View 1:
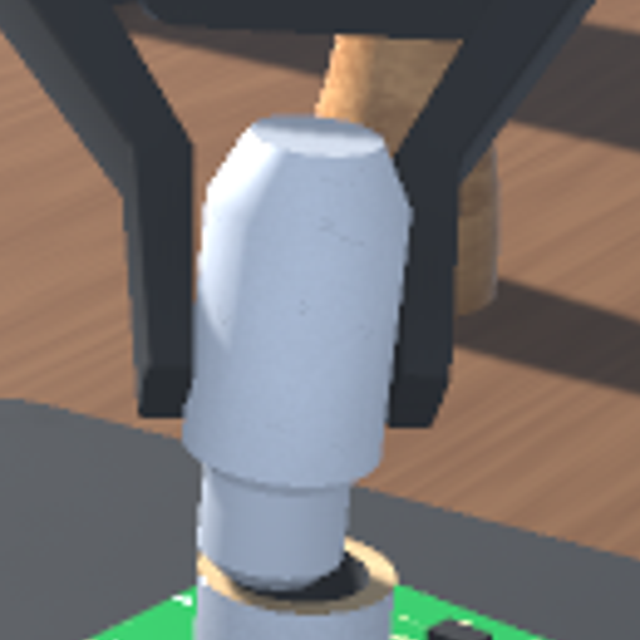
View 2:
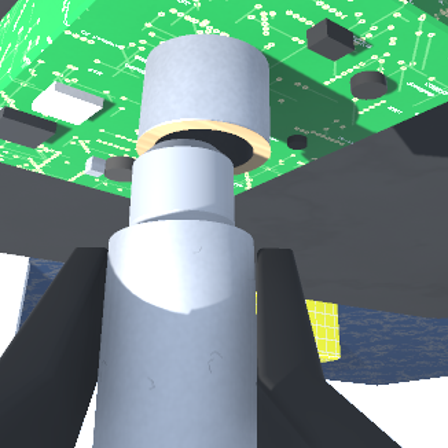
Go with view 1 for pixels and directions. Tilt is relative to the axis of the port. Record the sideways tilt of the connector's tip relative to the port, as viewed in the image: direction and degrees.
Left, 2°
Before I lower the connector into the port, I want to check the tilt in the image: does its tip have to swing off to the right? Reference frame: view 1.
Yes
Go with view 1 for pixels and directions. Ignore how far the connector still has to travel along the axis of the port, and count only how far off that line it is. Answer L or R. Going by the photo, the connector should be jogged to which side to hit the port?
R
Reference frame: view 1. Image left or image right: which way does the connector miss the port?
Image left
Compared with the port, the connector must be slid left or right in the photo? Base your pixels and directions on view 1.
Right
